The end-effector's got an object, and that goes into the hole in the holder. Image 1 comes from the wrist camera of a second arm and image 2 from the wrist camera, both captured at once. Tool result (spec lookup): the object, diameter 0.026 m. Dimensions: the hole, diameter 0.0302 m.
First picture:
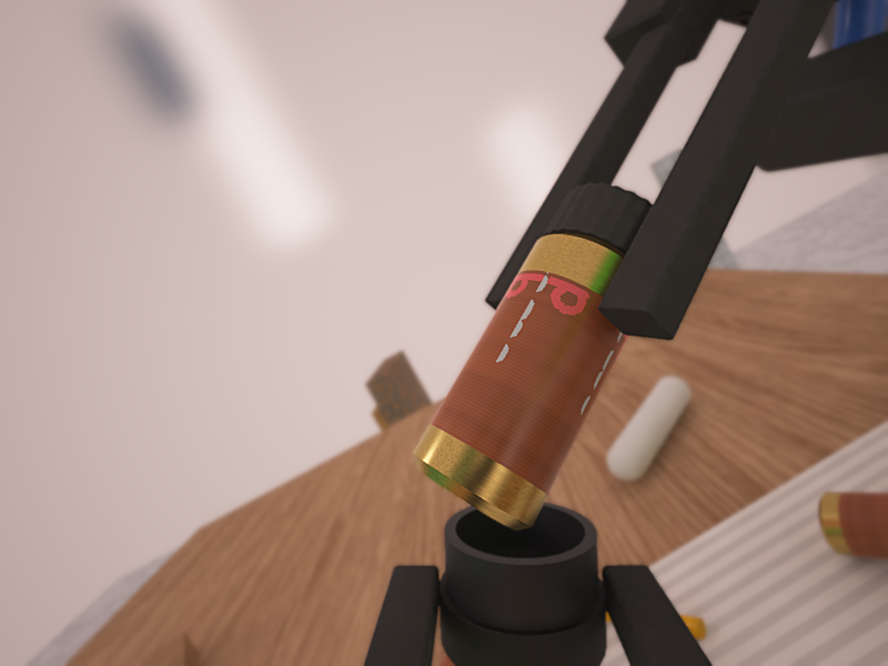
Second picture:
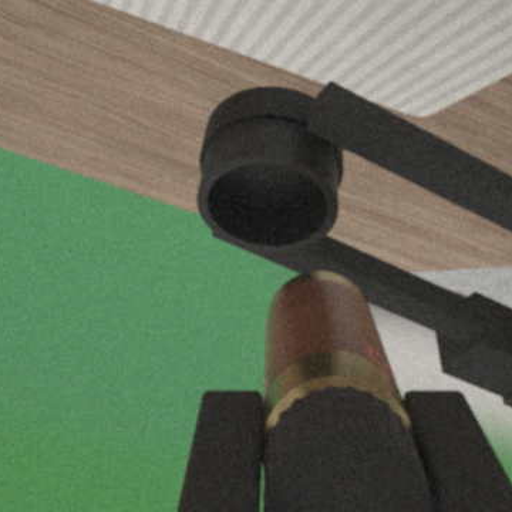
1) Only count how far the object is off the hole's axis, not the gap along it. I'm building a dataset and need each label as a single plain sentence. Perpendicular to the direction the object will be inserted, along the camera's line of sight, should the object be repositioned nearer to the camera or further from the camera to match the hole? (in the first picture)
It should be repositioned further from the camera.
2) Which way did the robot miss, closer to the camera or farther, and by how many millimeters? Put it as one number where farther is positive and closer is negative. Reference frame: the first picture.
-24 mm
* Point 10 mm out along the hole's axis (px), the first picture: [518, 484]
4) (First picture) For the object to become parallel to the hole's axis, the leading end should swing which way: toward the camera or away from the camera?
Away
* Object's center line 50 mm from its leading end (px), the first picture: [583, 282]
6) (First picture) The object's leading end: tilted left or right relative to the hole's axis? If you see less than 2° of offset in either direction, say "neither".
Left
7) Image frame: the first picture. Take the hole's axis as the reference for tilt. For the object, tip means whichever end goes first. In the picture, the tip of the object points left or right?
left
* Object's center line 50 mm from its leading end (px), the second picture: [337, 443]
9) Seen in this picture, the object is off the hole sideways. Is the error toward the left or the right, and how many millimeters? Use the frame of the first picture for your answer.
Toward the left, 11 mm
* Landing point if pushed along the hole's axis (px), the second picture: [319, 266]
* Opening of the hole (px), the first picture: [519, 527]
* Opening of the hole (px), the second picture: [266, 207]
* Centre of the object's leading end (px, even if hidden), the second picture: [318, 320]
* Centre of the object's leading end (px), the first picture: [465, 497]
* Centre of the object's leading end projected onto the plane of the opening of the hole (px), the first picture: [467, 580]
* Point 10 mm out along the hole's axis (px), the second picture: [263, 239]
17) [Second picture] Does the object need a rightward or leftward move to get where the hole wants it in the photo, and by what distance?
Leftward, 14 mm
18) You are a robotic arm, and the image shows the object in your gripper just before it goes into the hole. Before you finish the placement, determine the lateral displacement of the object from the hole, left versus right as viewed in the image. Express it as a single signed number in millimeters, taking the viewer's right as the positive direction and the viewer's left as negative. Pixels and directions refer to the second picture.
+14 mm
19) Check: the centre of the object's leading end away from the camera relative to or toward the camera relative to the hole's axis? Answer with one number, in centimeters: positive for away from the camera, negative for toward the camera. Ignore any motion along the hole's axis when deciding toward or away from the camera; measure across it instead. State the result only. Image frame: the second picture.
2.2
